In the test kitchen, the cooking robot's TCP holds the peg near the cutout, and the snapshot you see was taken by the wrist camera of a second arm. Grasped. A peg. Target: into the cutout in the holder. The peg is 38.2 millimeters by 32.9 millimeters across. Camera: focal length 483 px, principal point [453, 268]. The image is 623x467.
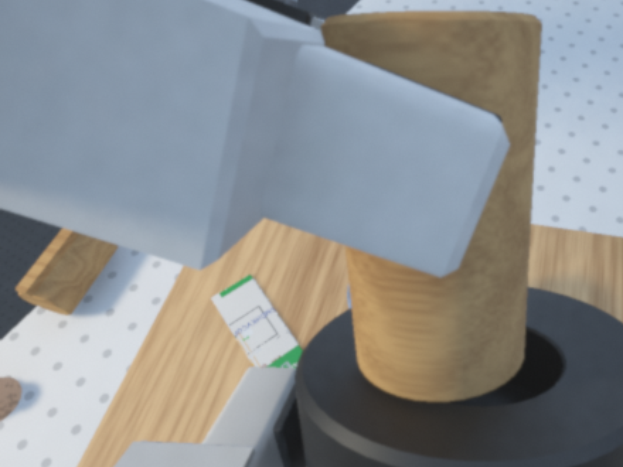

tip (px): [441, 351]
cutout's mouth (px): [479, 355]
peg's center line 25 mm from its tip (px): [437, 234]
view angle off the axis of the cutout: 60°
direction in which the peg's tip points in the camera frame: [0.01, 0.91, 0.41]
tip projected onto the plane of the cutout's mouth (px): [441, 357]
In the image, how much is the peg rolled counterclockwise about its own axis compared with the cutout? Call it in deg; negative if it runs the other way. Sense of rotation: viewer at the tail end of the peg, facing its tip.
-16
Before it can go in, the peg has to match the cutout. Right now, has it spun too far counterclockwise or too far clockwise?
clockwise
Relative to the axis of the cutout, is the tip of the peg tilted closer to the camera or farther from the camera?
farther
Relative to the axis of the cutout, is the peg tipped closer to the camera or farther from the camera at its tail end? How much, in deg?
4° closer
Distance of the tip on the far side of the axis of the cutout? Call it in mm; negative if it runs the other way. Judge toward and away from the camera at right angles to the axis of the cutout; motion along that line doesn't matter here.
-0.7
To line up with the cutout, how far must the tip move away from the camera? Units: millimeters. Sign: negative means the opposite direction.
0.7
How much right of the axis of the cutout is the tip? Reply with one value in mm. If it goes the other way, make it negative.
-7.8
